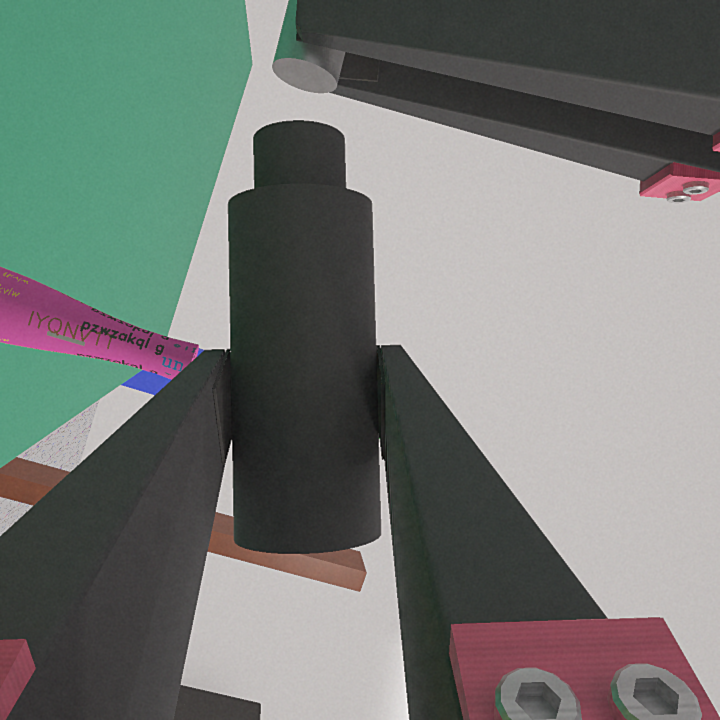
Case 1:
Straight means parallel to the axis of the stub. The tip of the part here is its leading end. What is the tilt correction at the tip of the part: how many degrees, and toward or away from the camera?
3° toward the camera
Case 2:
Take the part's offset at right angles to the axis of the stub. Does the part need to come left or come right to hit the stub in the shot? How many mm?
Left, 2.1 mm
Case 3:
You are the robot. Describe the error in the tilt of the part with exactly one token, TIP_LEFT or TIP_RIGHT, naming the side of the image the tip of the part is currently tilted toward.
TIP_LEFT
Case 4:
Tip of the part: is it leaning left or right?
Left.
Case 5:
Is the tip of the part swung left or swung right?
It's swung left.
